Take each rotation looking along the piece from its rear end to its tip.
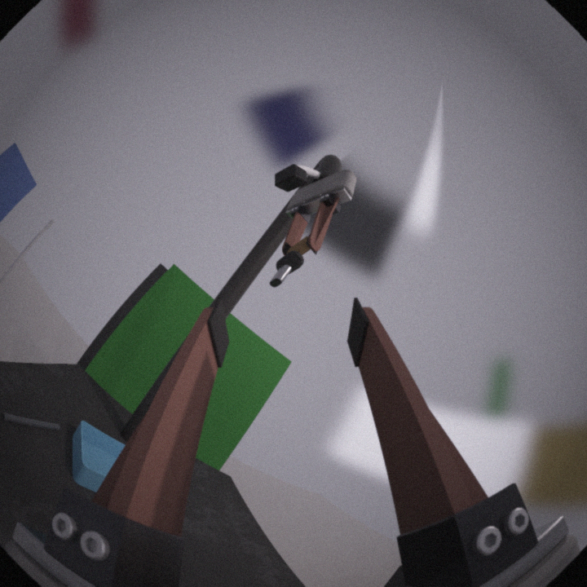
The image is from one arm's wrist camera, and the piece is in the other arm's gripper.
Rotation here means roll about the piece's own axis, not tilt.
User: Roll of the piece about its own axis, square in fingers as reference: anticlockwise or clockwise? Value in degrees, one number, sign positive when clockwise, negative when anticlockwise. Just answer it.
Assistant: +14
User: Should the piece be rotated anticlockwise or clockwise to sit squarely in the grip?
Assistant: anticlockwise
